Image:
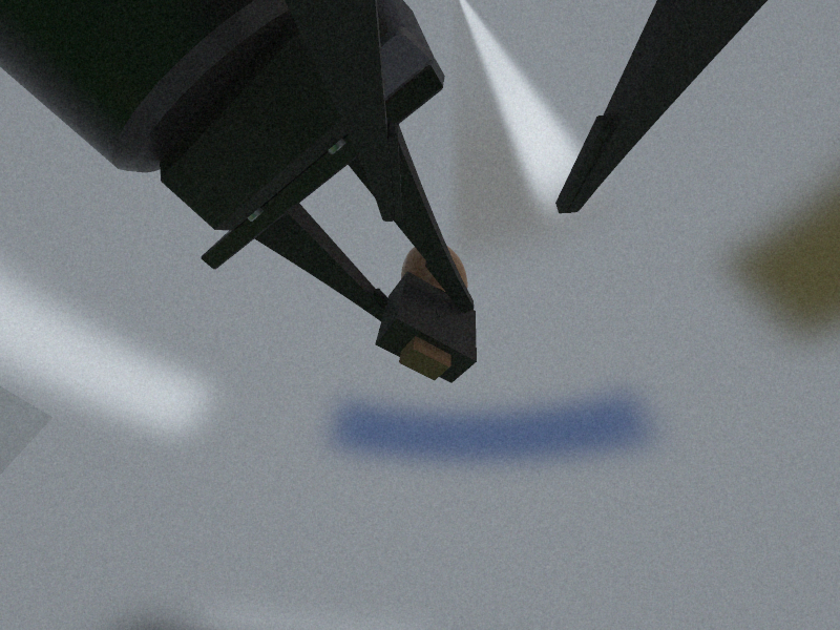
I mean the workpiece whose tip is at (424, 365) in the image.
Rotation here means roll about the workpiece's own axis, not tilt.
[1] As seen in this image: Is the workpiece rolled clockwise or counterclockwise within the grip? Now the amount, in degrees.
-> counterclockwise, 22°

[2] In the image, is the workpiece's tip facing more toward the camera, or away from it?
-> toward

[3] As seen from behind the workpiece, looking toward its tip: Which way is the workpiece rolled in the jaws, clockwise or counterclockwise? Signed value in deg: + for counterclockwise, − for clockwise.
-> -22
